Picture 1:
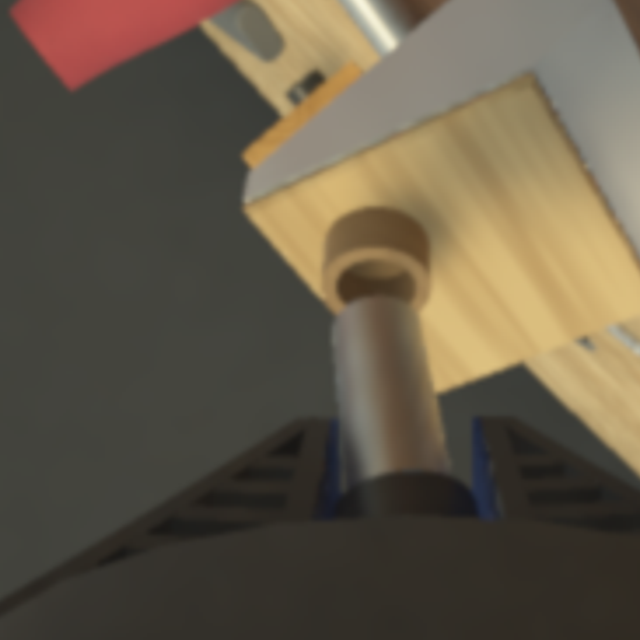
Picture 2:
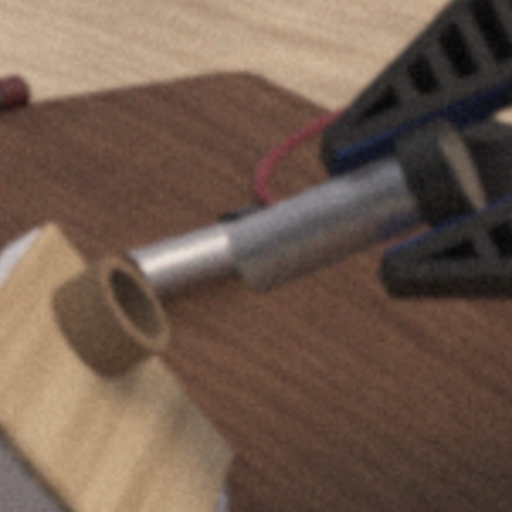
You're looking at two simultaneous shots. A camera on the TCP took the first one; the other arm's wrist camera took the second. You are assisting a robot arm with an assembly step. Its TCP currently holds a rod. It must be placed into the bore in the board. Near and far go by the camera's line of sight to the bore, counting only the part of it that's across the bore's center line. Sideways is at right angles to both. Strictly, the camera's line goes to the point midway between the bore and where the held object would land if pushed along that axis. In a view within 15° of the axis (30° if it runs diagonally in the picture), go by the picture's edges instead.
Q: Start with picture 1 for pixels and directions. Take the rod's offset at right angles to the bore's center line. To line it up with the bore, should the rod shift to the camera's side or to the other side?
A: the other side
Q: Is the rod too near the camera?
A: Yes
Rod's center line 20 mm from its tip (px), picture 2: (352,214)
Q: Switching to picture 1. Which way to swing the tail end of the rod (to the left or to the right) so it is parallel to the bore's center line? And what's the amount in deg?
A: 6° left
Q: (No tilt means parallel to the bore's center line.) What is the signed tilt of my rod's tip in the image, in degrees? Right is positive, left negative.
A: -6°
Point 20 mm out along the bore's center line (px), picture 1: (374,384)
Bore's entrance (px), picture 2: (135,303)
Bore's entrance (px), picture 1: (376,288)
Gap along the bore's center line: 17.5 mm
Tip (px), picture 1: (377,329)
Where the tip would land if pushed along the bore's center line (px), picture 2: (163,309)
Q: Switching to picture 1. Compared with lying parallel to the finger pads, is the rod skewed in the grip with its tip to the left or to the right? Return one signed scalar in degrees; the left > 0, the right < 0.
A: 6
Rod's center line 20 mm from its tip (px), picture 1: (392,436)
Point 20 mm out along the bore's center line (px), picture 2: (232,244)
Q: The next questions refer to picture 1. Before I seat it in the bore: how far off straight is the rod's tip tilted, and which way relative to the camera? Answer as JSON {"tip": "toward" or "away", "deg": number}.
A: {"tip": "away", "deg": 4}
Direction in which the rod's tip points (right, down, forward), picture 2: [-0.92, 0.35, 0.20]
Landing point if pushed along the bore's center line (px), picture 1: (378,246)
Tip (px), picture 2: (246,260)
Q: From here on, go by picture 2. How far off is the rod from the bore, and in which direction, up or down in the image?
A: 3.3 mm down
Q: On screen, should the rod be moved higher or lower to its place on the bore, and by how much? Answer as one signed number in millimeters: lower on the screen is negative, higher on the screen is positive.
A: +3.3 mm
